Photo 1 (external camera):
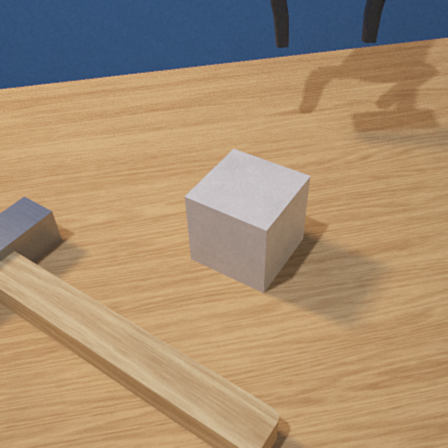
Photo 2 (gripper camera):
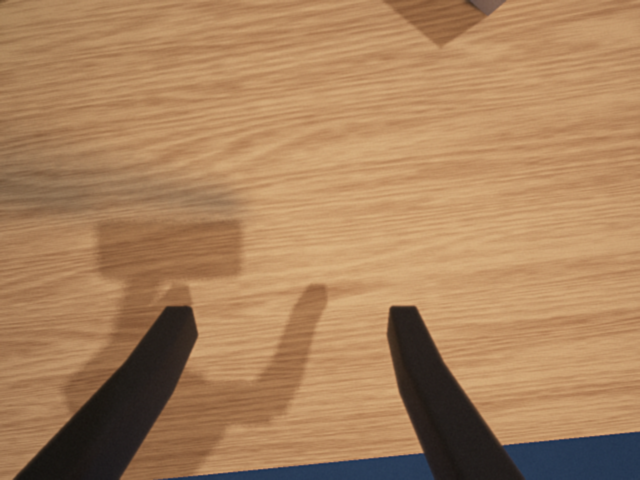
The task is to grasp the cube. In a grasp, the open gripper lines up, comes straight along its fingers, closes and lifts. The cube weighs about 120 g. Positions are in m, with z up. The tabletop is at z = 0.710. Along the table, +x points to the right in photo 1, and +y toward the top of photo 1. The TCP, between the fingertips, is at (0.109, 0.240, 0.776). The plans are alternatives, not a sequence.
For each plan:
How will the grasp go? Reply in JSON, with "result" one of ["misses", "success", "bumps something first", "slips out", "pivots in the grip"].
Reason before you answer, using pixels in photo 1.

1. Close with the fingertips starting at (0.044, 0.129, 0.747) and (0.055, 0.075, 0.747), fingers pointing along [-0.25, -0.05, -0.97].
Open fingertips: (238, 173) and (262, 236)
Their height above the table: 0.037 m
Way in: a finger hits the cube at (278, 216).
Answer: {"result": "bumps something first"}

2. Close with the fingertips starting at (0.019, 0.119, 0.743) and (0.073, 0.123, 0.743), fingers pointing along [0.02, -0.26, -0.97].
Open fingertips: (197, 189) and (287, 184)
Their height above the table: 0.033 m
Way in: clear.
The fingers overlap it by 0.020 m from their tips.
They meet a corner or a slope.
That's too steep for friction to hold.
Answer: {"result": "slips out"}
